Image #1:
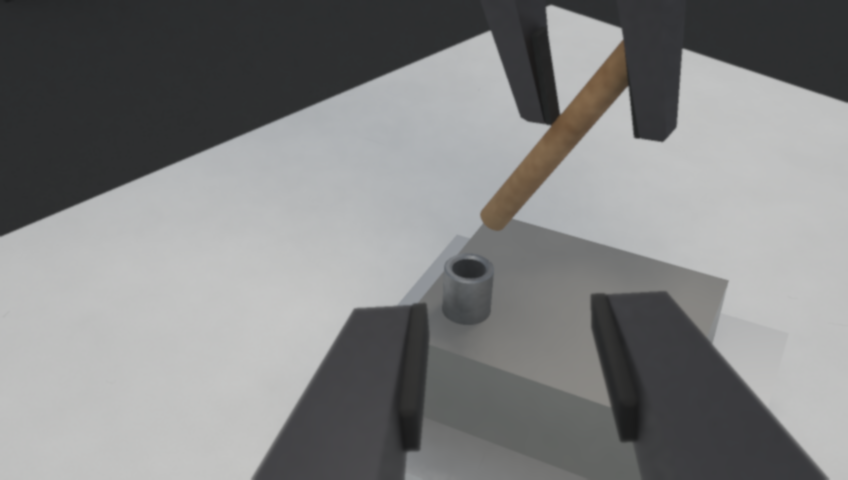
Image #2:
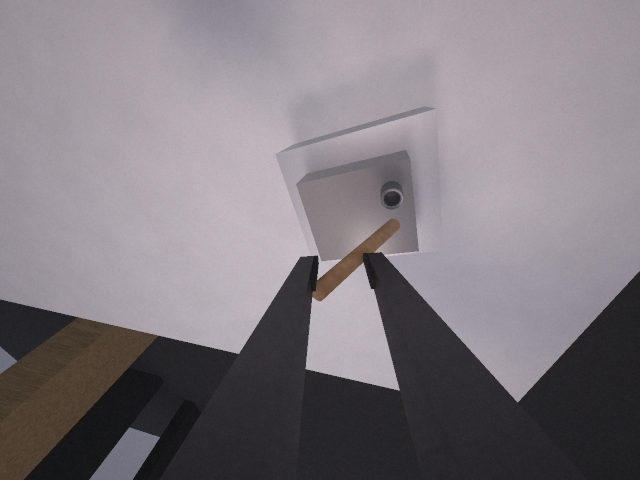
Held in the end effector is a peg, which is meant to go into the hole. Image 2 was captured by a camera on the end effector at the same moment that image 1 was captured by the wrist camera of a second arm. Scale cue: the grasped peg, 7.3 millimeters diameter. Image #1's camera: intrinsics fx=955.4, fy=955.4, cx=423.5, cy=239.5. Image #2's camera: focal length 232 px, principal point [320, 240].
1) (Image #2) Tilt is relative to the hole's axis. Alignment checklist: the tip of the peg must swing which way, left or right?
left
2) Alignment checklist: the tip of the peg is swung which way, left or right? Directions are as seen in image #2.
right
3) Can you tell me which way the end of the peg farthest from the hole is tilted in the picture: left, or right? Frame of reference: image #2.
Left
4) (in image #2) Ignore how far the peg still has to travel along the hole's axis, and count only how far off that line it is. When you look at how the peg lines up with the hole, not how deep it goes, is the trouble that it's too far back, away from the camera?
Yes
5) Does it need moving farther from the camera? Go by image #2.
No.
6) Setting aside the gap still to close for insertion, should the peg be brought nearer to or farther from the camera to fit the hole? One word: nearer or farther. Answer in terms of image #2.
nearer
